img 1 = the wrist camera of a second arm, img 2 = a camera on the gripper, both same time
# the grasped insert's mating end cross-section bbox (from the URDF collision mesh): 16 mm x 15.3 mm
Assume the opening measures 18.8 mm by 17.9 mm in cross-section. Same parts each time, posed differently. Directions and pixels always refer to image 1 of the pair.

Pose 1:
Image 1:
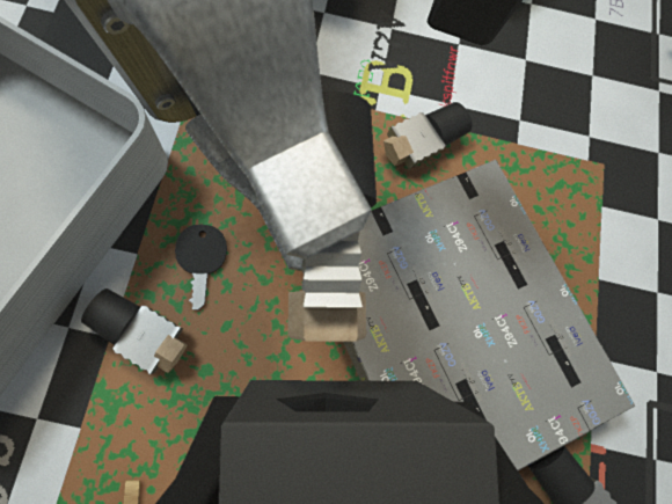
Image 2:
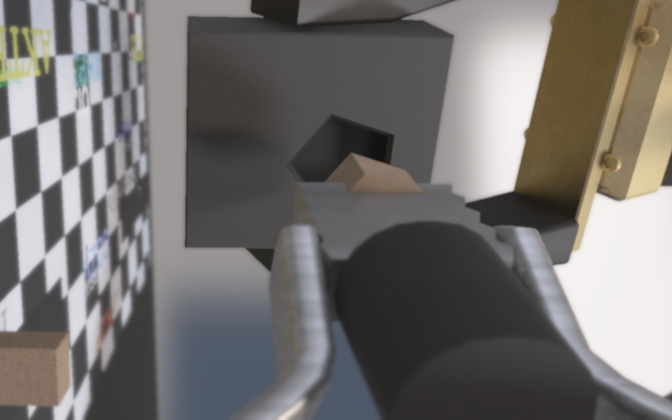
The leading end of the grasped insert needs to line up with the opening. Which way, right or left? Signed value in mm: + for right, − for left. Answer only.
0.0

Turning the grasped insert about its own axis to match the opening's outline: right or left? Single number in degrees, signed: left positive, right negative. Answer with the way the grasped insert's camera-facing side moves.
0

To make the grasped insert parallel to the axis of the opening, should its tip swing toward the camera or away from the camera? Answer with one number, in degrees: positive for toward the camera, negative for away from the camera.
0

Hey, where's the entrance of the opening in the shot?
(328,402)

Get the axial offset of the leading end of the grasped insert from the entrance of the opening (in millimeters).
12.0 mm

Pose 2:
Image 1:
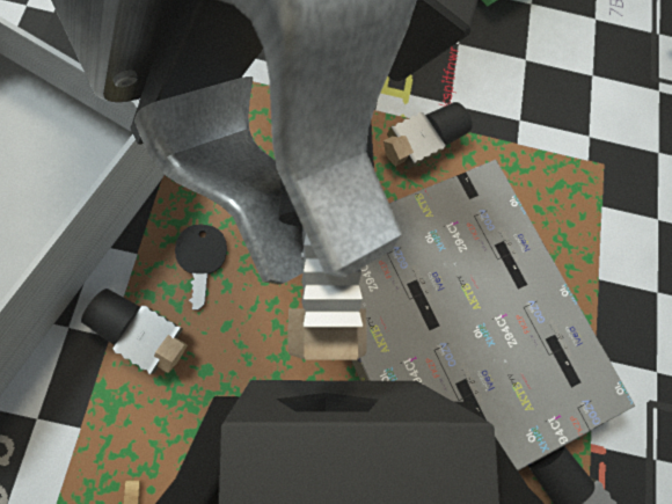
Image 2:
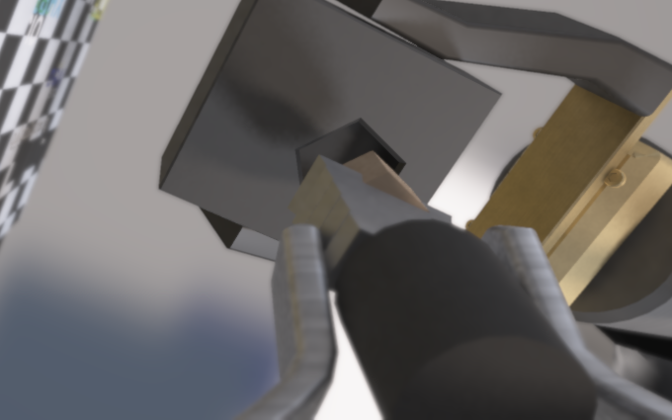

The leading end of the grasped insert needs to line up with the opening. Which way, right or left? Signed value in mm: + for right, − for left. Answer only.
0.0

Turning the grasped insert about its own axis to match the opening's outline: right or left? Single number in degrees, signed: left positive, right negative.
0

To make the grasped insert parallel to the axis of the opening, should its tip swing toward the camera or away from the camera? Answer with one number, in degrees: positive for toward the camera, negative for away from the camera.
0

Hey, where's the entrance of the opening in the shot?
(328,402)

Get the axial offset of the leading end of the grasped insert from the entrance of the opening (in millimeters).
8.6 mm
